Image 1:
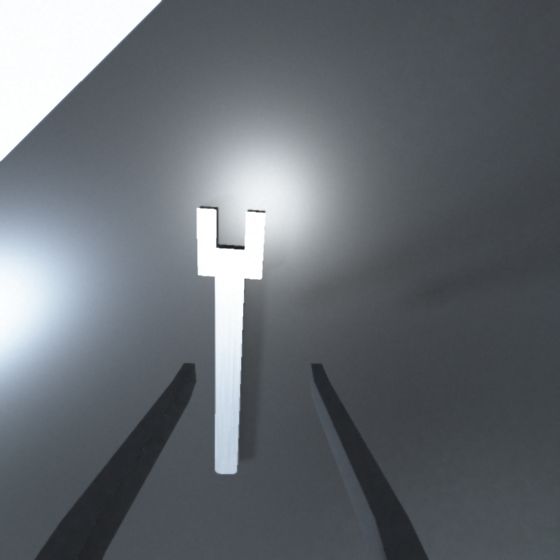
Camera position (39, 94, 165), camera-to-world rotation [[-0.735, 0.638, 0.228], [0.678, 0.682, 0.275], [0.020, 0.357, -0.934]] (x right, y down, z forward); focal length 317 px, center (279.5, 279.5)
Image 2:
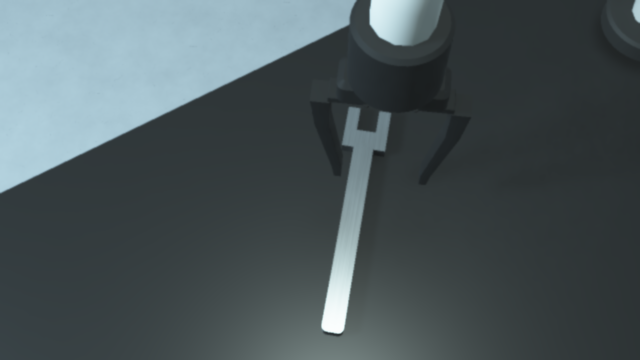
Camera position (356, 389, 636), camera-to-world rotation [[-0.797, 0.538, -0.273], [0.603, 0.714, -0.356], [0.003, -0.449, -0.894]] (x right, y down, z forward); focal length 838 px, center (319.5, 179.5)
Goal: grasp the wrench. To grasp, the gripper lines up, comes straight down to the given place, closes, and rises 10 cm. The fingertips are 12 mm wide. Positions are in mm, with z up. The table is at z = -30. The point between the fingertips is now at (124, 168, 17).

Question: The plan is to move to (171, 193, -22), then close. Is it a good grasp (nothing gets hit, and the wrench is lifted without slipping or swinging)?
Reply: Yes

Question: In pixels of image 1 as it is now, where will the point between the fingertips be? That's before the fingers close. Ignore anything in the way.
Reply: (234, 395)
